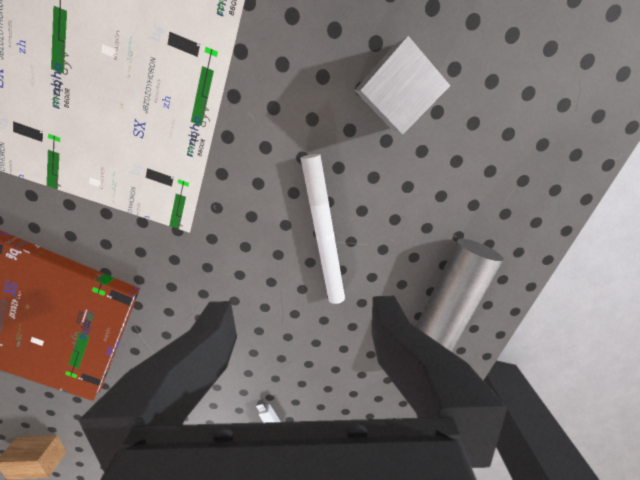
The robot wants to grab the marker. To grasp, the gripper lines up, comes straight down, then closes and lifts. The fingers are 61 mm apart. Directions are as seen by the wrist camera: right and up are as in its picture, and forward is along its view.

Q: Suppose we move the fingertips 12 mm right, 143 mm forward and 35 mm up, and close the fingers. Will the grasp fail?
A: Yes

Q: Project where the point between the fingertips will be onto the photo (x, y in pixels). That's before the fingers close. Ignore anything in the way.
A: (325, 239)

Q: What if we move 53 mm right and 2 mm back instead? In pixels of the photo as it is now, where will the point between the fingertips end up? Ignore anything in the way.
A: (423, 318)

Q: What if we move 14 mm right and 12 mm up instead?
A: (335, 290)
